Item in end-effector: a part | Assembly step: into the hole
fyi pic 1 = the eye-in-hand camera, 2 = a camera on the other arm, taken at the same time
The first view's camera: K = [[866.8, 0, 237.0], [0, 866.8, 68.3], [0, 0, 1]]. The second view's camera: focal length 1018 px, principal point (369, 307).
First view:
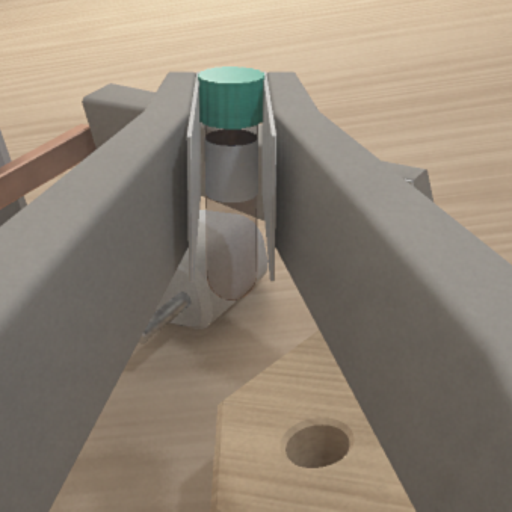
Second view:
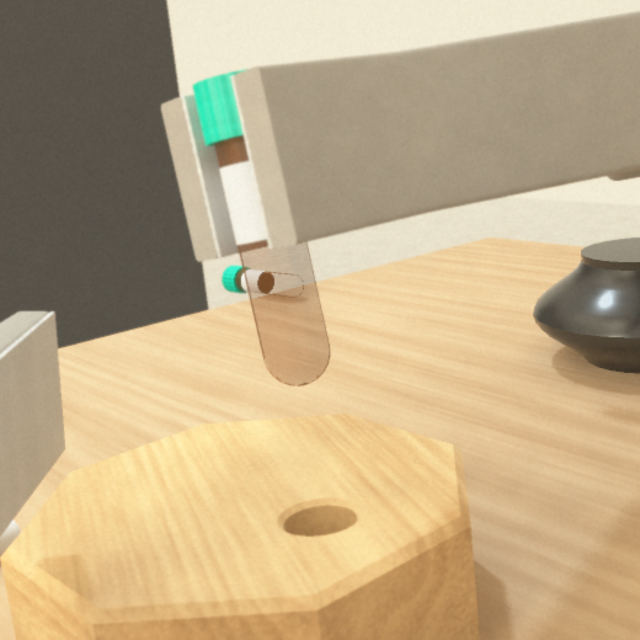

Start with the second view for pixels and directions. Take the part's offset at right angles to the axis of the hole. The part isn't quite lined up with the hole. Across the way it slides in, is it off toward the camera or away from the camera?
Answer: toward

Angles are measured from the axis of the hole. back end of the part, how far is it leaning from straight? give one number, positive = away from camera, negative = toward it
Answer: +8°

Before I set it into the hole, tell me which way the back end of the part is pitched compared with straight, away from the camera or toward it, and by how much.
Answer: Away from the camera by 8°

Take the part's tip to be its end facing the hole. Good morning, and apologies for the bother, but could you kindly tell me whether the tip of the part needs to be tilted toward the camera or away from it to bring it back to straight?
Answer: Away

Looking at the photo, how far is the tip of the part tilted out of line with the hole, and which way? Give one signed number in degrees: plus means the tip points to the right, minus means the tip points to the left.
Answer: 6°

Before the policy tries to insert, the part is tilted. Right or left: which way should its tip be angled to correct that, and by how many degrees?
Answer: Left, 6 degrees
